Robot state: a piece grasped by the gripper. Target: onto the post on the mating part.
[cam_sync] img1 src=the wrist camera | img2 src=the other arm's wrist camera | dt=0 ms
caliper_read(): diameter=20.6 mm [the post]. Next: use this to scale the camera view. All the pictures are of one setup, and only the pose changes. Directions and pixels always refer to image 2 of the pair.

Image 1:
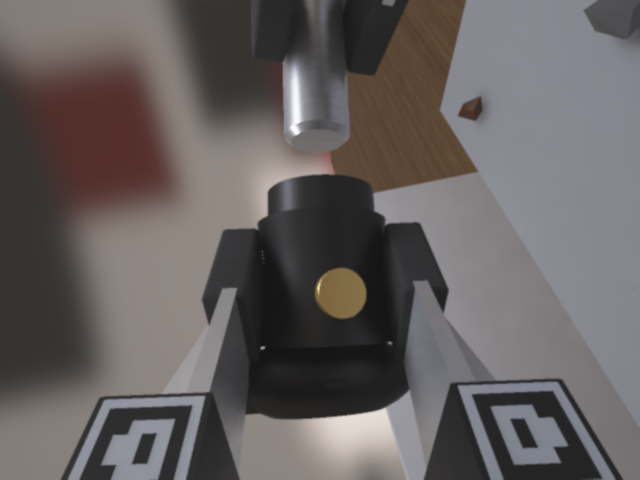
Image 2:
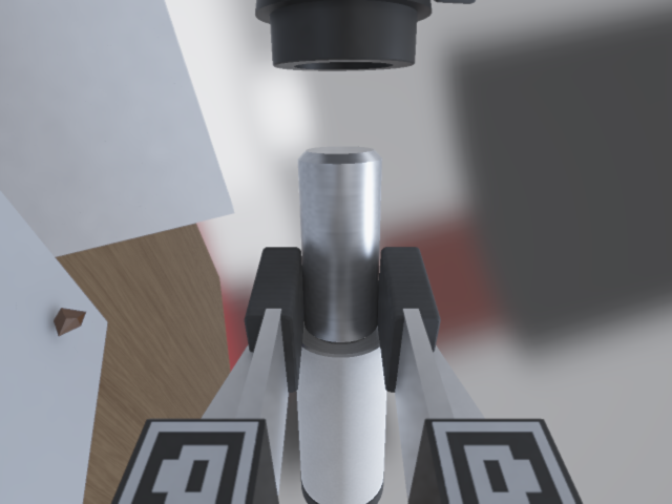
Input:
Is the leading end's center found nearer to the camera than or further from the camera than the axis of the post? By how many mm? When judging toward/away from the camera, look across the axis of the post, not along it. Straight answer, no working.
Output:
Nearer, 4 mm
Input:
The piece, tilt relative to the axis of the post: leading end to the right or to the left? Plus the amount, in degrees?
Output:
0°
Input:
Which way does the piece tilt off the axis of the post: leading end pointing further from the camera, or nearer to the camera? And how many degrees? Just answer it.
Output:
0°
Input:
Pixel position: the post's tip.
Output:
(339, 149)

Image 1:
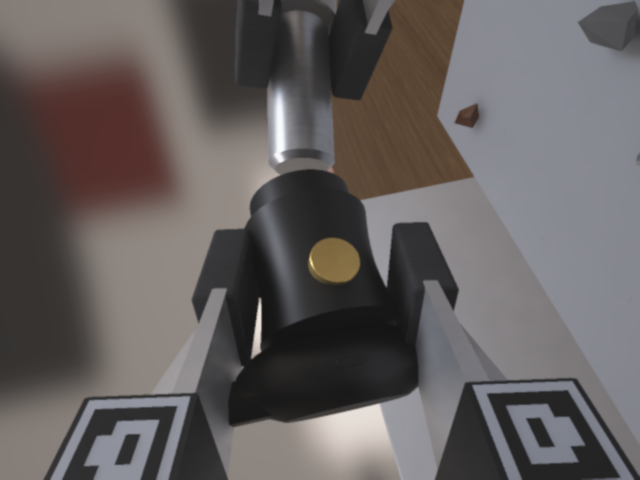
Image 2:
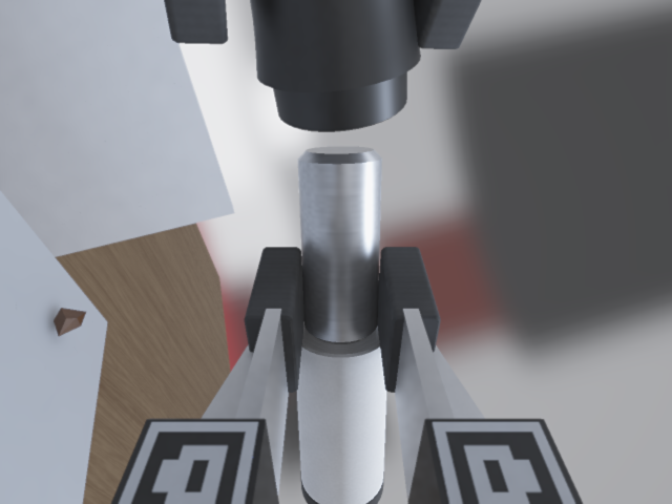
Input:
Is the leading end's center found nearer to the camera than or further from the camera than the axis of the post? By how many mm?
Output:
Further, 2 mm
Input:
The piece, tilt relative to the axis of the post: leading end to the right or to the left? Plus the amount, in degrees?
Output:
Right, 5°
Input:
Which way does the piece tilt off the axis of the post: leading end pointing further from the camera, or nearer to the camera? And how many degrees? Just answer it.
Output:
Further, 20°
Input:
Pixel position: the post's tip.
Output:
(339, 149)

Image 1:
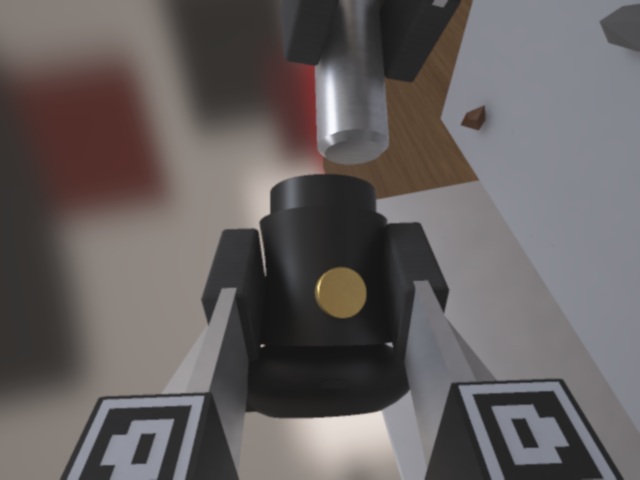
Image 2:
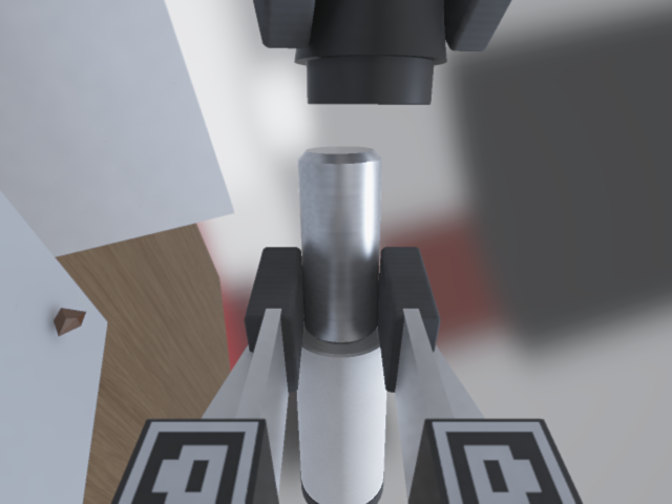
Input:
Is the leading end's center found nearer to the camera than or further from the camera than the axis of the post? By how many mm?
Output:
Further, 7 mm
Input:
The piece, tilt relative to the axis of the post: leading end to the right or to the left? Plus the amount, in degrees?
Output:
Left, 1°
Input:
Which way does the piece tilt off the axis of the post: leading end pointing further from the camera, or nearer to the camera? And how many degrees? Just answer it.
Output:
0°
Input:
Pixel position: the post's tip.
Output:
(339, 149)

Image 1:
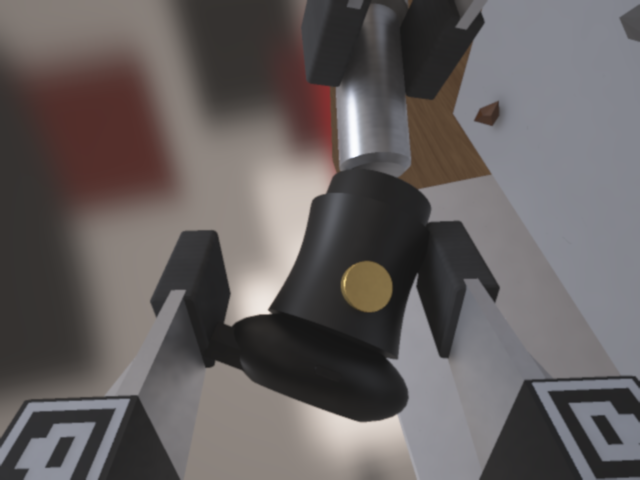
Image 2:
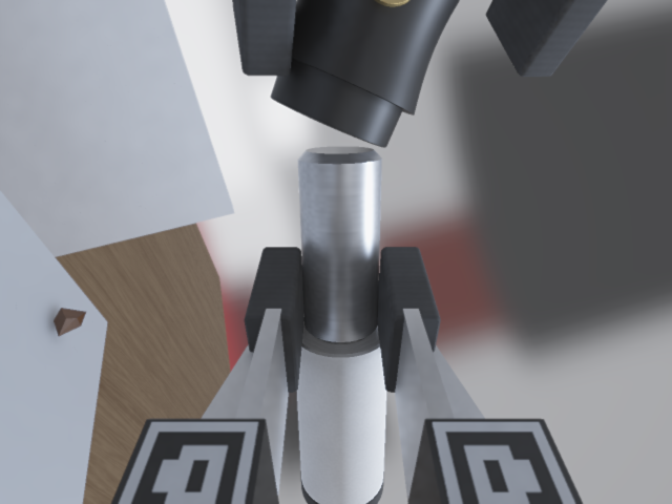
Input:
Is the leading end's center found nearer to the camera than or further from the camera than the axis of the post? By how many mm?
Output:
Further, 4 mm
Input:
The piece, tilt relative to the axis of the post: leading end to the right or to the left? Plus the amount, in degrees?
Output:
Left, 23°
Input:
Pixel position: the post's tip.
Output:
(339, 149)

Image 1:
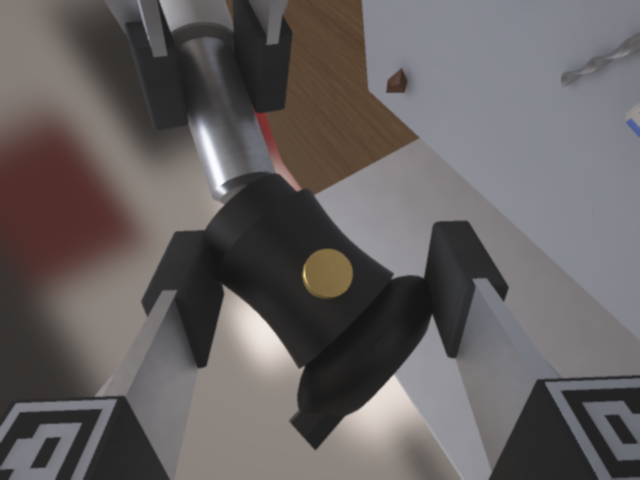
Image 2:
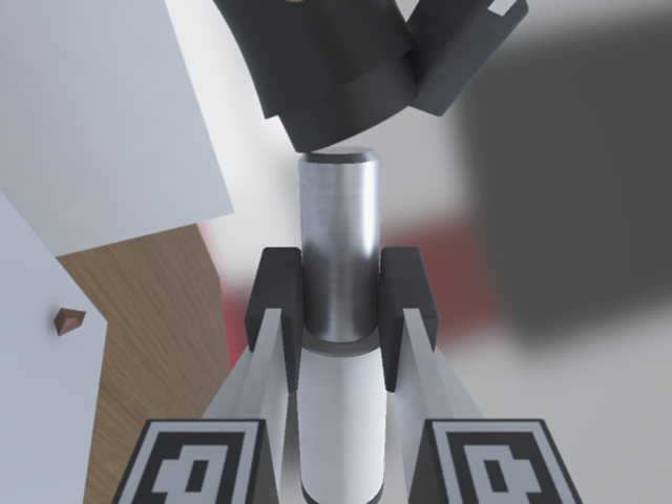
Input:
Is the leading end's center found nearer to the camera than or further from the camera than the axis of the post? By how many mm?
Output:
Nearer, 3 mm
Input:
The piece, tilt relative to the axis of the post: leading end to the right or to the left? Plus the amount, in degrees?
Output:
Right, 24°
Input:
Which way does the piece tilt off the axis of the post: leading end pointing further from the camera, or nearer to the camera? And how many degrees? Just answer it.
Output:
Further, 6°
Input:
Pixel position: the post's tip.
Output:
(339, 149)
